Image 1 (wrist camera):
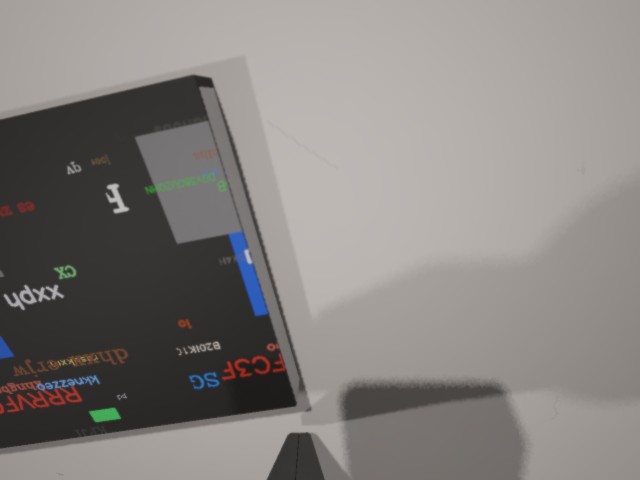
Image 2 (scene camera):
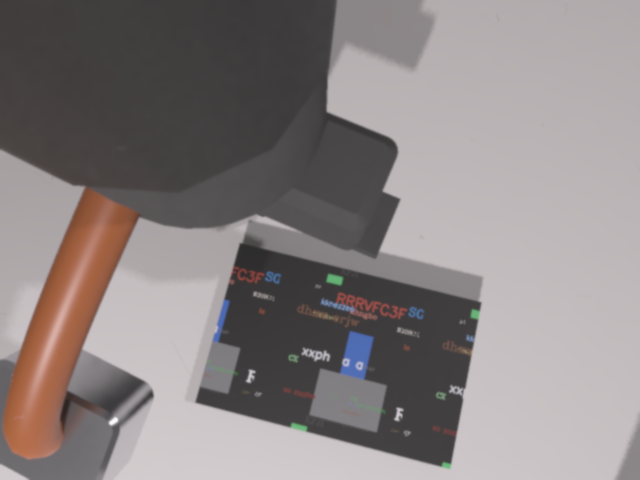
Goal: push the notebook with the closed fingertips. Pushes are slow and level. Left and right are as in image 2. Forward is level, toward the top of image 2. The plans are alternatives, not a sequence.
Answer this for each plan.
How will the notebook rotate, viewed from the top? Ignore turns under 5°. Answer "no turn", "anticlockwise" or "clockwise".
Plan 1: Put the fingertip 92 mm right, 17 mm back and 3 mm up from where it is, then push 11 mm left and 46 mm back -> clockwise
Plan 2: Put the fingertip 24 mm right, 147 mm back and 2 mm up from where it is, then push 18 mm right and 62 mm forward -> no turn
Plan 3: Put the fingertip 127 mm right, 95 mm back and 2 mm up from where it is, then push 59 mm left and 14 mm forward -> no turn
